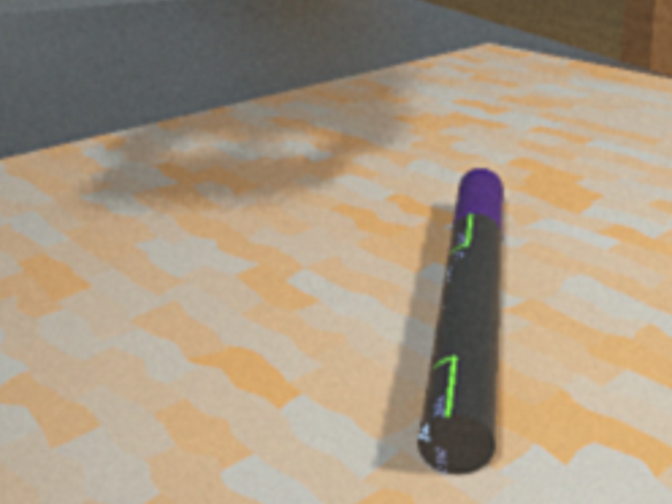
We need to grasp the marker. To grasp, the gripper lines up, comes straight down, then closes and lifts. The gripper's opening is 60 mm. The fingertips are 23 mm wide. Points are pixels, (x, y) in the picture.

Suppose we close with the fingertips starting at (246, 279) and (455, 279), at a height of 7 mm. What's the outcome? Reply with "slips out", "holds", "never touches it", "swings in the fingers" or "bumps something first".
bumps something first
